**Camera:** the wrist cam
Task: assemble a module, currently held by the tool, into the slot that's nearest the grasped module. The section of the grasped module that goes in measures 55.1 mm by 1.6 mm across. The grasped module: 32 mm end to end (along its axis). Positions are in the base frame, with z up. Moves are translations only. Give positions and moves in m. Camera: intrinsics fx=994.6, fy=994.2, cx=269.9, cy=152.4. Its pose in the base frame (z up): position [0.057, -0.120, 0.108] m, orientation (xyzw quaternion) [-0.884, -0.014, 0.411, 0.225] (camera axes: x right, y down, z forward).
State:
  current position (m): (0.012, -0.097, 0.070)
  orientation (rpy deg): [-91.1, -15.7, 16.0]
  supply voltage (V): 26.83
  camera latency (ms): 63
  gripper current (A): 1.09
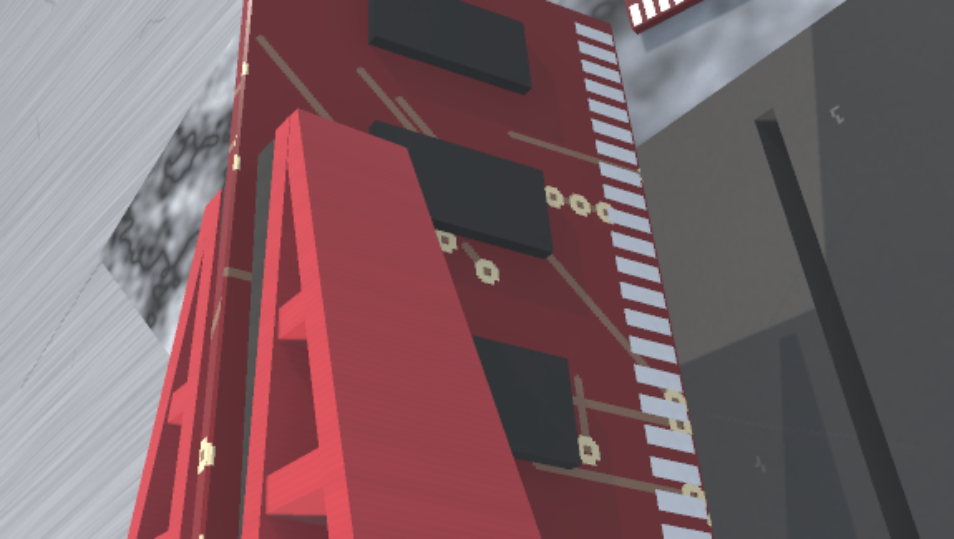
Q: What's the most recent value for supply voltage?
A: 26.83 V
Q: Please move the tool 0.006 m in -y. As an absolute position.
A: (0.012, -0.103, 0.070)
